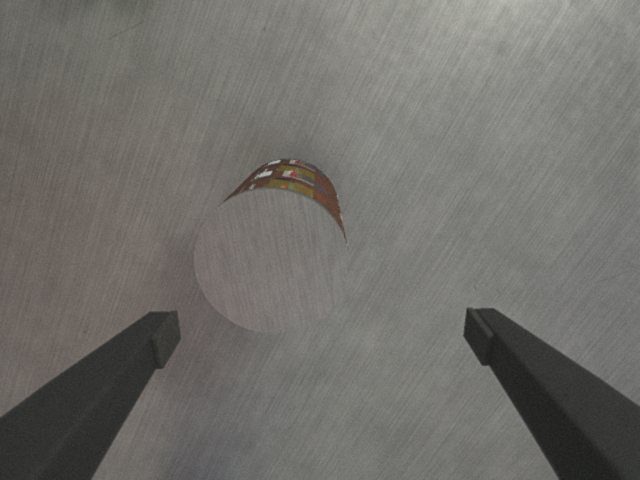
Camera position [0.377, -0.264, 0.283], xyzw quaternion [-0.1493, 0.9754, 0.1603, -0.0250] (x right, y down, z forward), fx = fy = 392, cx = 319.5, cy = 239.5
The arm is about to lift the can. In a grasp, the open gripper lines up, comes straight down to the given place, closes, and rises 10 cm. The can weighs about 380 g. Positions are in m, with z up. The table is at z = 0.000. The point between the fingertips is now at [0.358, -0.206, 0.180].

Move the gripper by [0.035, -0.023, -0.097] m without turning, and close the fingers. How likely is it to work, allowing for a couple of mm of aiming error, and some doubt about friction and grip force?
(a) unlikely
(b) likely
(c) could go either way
a
